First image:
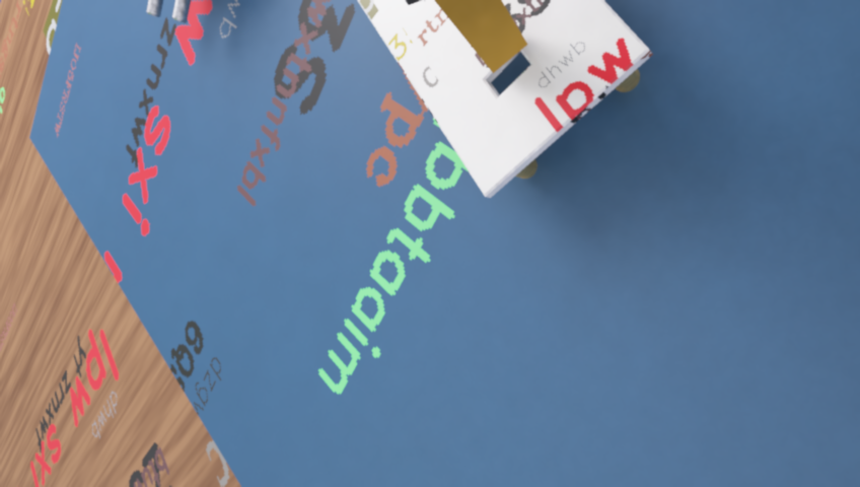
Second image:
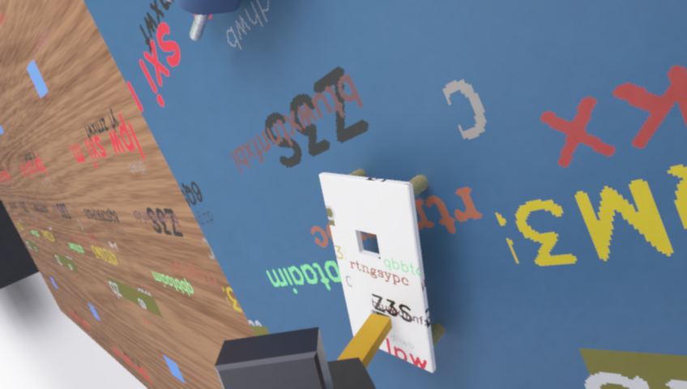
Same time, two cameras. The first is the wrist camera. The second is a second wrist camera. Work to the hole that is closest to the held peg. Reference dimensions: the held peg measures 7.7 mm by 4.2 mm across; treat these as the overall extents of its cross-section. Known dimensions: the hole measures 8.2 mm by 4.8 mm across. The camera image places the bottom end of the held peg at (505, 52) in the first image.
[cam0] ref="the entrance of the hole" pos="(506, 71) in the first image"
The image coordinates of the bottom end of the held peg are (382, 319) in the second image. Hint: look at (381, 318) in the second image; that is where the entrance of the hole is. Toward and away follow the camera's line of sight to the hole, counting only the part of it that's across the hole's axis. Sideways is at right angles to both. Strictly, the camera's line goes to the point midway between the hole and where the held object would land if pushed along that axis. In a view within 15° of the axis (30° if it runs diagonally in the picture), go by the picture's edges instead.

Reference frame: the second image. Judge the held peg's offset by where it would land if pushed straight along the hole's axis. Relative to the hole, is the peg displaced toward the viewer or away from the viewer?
Toward the viewer
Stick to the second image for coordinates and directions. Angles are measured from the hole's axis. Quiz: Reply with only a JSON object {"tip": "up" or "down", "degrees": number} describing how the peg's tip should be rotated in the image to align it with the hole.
{"tip": "down", "degrees": 8}
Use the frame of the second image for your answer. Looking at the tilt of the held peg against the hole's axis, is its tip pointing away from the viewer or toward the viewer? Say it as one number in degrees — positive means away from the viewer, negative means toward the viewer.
7
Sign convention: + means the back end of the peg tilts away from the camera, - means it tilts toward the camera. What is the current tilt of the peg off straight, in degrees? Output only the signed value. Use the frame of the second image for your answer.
-7
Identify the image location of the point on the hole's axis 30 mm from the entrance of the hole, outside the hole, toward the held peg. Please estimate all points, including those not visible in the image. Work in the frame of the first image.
(403, 7)
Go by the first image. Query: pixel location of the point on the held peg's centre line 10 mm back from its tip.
(485, 23)
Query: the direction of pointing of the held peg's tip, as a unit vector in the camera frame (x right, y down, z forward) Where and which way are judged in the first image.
[0.45, 0.14, 0.88]
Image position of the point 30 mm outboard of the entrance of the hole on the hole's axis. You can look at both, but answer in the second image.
(324, 374)
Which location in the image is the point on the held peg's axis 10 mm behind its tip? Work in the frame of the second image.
(369, 338)
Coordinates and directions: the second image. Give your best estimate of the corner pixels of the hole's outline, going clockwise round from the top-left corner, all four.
(371, 309), (389, 316), (391, 327), (373, 320)
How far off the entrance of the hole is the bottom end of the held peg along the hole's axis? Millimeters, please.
1.9 mm
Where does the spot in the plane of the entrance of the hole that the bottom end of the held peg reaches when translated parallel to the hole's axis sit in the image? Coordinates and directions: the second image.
(385, 316)
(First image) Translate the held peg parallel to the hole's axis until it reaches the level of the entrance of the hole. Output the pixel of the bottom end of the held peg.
(509, 55)
